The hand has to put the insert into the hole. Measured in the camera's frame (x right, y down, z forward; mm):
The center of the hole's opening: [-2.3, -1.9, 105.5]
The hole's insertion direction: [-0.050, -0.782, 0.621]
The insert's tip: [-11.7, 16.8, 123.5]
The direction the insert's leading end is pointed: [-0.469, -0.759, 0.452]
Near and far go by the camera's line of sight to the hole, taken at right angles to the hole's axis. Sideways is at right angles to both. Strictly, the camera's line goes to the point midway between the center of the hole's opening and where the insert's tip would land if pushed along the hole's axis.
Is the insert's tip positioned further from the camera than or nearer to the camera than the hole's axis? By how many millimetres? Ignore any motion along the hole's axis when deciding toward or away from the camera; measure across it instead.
26.1 mm further
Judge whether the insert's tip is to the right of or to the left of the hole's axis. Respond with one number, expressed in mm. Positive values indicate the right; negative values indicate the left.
-8.5
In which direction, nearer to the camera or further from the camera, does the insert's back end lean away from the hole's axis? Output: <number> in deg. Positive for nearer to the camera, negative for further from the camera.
-6.4
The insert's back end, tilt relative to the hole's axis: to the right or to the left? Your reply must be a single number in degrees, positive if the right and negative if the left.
25.4
